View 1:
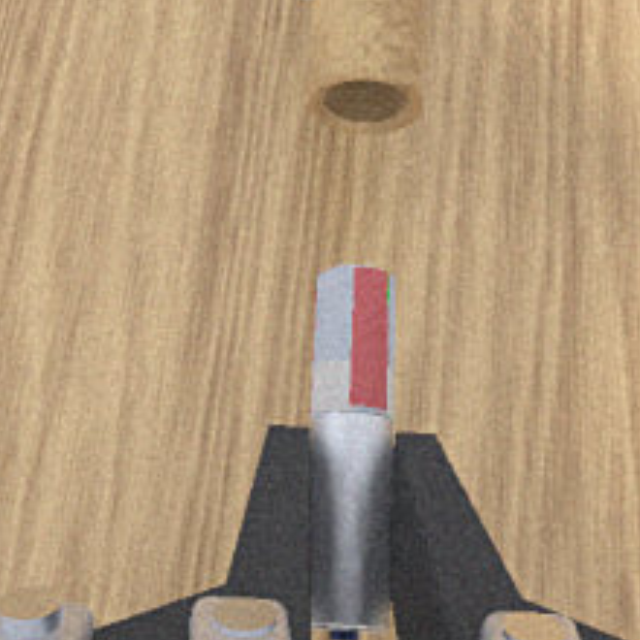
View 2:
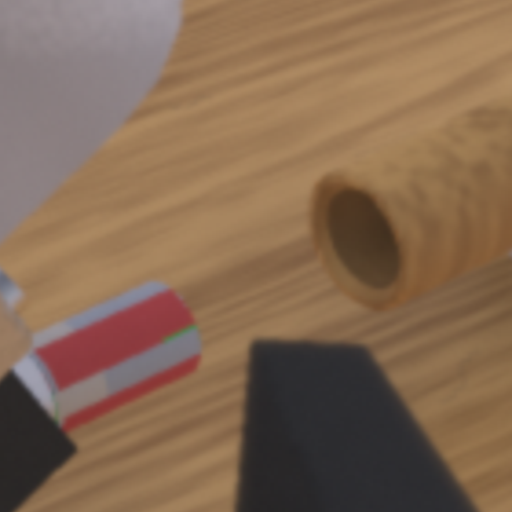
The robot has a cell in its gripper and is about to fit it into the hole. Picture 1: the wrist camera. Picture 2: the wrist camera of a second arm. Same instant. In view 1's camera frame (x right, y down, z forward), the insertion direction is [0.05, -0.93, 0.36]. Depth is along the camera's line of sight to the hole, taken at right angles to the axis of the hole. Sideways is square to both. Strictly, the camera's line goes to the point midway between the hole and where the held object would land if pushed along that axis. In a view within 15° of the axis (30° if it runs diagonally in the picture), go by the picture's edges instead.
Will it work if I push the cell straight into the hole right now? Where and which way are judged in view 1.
Yes. It's lined up and straight, so slide it straight in.
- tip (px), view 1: [356, 278]
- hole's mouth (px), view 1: [364, 107]
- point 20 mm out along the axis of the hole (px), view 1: [360, 235]
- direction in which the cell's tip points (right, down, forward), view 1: [0.05, -0.93, 0.36]
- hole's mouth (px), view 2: [356, 242]
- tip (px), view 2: [171, 326]
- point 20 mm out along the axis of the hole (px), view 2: [218, 306]
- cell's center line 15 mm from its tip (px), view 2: [59, 379]
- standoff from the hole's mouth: 26 mm
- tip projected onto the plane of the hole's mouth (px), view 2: [354, 242]
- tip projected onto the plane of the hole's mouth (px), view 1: [362, 108]
